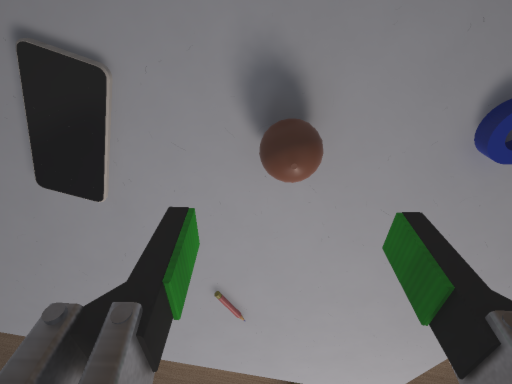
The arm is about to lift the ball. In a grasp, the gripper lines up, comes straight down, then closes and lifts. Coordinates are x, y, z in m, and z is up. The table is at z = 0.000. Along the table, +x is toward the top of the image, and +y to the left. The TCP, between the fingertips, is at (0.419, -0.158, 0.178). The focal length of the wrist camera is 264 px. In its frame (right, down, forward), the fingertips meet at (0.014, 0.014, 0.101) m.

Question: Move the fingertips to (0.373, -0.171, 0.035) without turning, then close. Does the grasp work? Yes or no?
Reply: Yes

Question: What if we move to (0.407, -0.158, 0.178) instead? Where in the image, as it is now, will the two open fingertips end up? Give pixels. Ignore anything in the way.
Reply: (201, 249) and (379, 253)

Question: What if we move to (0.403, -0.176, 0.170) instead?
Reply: (244, 242) and (409, 245)

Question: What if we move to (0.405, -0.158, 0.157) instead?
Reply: (209, 218) and (362, 222)

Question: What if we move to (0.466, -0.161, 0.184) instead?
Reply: (179, 108) and (457, 114)

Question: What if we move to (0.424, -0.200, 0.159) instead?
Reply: (301, 189) and (472, 193)

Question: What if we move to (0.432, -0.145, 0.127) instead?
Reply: (188, 140) and (330, 143)

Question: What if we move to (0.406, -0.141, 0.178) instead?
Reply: (160, 249) and (337, 253)

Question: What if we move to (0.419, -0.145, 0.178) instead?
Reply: (162, 226) and (352, 230)
